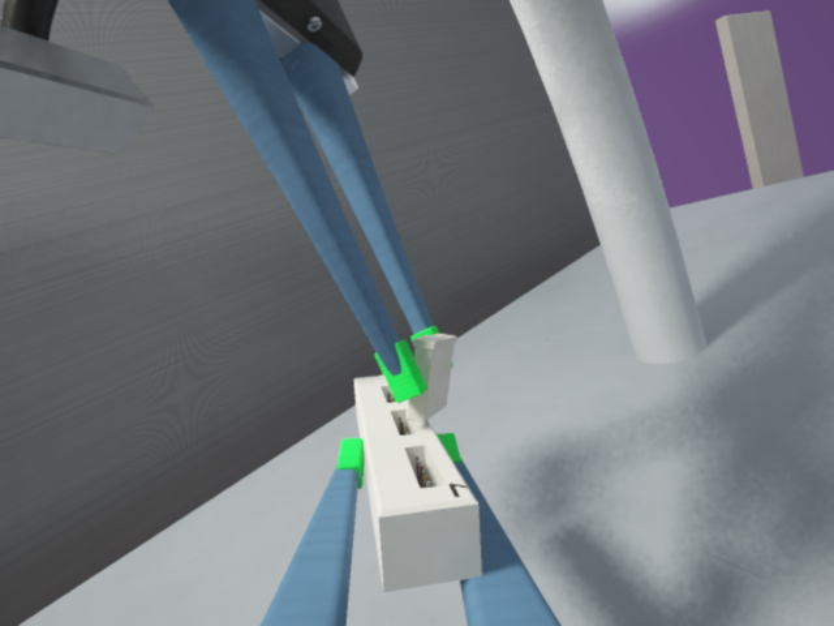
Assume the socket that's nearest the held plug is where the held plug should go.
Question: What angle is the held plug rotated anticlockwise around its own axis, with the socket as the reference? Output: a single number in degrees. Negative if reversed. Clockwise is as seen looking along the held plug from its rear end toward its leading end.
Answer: -28

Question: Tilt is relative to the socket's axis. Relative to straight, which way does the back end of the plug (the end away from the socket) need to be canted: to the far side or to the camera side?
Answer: Camera side

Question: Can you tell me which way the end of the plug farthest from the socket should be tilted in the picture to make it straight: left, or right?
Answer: Left

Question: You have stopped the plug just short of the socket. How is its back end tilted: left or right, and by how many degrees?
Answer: Right, 10°

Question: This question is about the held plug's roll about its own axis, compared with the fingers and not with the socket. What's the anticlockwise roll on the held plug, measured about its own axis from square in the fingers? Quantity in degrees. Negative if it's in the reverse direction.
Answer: -1

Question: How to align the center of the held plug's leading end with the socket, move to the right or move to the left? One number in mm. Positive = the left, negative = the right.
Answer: 7.2
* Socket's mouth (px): (403, 421)
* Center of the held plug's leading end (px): (427, 412)
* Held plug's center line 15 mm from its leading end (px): (433, 362)
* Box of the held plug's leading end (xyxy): [405, 403, 446, 423]
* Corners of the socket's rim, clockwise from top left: (389, 410), (407, 408), (420, 433), (399, 436)
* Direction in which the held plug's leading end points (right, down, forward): [-0.12, 0.99, 0.06]
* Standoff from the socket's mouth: 1.8 mm
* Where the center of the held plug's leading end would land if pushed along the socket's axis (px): (428, 418)
